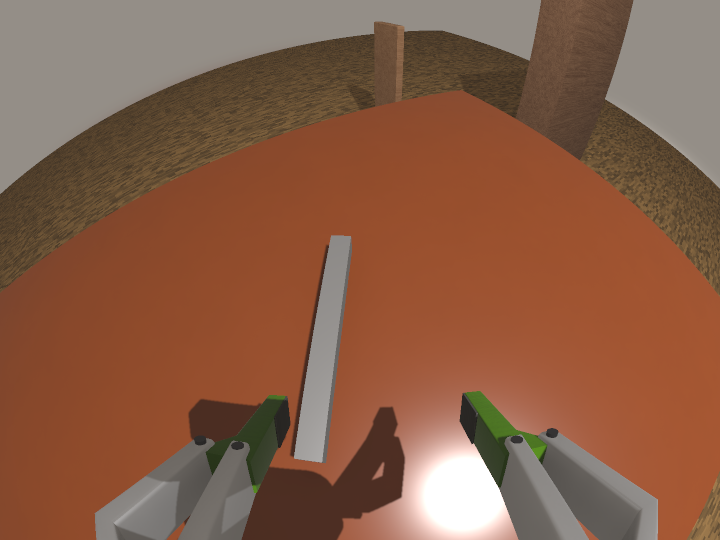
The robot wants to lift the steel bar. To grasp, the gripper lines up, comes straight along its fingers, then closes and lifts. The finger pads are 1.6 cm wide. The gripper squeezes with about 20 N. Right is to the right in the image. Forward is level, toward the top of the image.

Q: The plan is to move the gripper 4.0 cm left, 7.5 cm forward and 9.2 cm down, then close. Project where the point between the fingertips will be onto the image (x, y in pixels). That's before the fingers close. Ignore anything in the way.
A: [323, 344]

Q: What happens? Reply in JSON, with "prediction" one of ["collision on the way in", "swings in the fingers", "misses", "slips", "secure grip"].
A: {"prediction": "secure grip"}

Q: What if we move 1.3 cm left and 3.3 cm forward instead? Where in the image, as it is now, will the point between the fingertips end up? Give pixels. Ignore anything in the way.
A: [349, 349]

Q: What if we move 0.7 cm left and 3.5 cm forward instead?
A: [360, 346]
